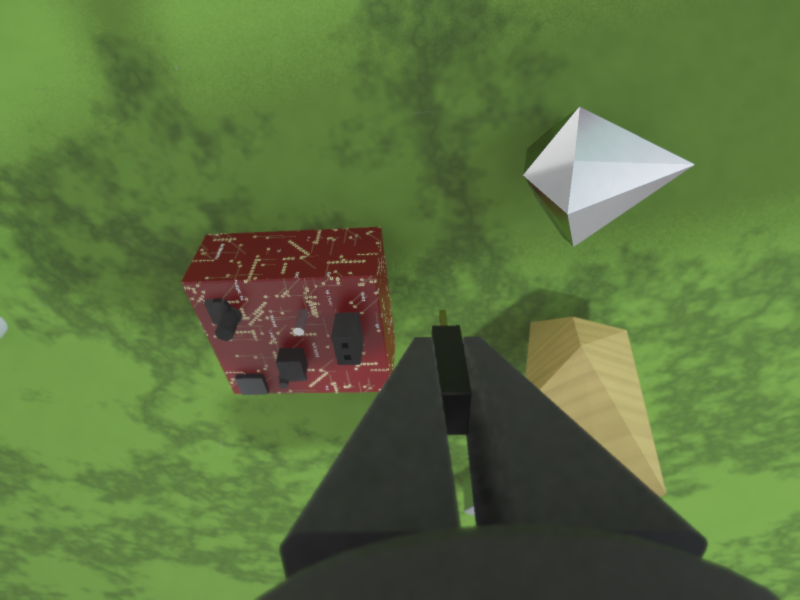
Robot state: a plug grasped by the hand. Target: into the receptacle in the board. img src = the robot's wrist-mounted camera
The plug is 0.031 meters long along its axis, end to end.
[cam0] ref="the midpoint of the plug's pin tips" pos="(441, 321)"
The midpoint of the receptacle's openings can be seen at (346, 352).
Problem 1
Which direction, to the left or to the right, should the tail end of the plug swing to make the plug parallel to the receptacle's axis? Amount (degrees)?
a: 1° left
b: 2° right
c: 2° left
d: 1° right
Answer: c

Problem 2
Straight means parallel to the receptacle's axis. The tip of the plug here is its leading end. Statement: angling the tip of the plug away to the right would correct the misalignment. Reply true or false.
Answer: true

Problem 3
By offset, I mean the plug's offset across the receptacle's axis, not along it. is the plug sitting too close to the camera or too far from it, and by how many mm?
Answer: too close to the camera, 25 mm

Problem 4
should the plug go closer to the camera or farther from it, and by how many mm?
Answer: farther from the camera, 25 mm

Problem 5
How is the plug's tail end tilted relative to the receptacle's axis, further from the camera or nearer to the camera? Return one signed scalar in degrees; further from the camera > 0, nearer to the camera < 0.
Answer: -10

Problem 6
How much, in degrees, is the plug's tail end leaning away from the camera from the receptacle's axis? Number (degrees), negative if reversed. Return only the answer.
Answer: -10

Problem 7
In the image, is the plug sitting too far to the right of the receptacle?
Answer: Yes

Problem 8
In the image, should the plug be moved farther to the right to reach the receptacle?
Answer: No
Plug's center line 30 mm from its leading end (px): (453, 412)
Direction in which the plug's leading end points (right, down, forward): [0.00, -0.55, 0.84]

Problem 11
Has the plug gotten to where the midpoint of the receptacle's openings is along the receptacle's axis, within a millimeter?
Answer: No
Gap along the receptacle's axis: 10 mm
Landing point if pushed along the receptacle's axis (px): (441, 293)
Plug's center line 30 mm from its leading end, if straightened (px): (444, 429)
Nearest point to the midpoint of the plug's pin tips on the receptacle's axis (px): (341, 380)
